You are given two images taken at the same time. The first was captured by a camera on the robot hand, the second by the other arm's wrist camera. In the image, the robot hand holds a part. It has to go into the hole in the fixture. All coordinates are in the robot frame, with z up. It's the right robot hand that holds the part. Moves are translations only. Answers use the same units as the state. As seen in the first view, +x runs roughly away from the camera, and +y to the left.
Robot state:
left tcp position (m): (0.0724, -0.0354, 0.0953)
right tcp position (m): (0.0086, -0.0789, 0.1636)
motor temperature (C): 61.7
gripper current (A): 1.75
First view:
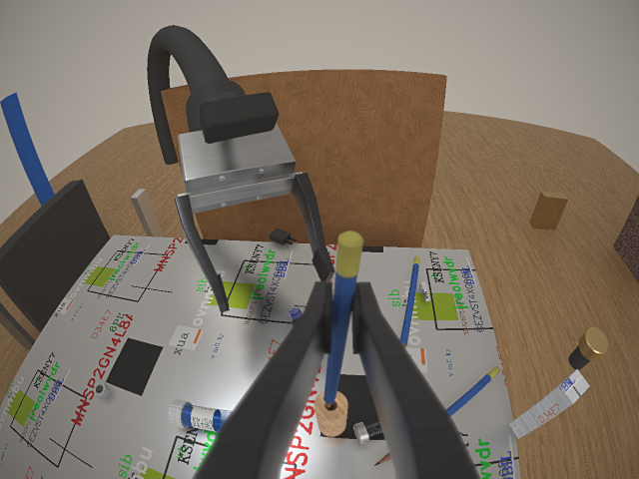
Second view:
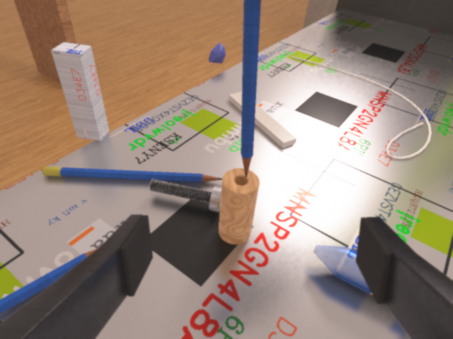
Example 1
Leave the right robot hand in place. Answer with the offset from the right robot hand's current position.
(0.0000, 0.0000, 0.0000)
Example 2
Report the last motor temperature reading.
61.7 C
